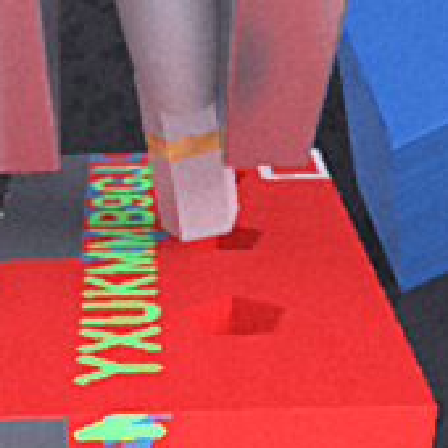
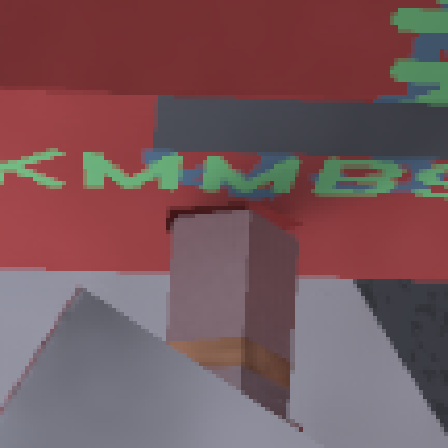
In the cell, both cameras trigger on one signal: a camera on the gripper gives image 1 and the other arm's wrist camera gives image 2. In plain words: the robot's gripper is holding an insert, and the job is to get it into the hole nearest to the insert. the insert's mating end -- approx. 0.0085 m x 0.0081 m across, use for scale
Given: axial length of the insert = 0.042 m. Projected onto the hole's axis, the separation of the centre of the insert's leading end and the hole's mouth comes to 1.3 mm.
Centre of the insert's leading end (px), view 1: (202, 224)
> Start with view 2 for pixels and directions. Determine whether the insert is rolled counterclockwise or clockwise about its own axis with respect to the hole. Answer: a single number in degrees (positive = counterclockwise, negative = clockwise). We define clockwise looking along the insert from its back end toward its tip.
6
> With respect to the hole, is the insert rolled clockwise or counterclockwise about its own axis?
Counterclockwise
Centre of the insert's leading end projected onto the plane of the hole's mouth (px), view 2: (231, 214)
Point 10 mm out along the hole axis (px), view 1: (221, 139)
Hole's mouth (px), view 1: (220, 237)
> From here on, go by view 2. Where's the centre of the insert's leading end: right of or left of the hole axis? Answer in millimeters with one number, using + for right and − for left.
0
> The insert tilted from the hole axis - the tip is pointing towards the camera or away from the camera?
Away
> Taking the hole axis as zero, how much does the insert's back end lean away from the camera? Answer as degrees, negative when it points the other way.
-9
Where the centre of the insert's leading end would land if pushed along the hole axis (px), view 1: (202, 237)
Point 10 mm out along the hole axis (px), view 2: (225, 374)
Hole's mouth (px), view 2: (228, 222)
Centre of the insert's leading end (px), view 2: (230, 235)
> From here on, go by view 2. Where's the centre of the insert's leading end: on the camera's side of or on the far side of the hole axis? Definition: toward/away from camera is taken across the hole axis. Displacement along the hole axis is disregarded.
Camera's side
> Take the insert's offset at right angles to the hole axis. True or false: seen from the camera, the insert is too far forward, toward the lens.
True
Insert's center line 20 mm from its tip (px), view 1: (170, 20)
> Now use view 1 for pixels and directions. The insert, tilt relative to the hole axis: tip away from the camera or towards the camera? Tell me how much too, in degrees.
Away, 3°
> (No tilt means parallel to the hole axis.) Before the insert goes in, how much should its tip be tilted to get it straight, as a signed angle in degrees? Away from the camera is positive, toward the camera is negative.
-3°
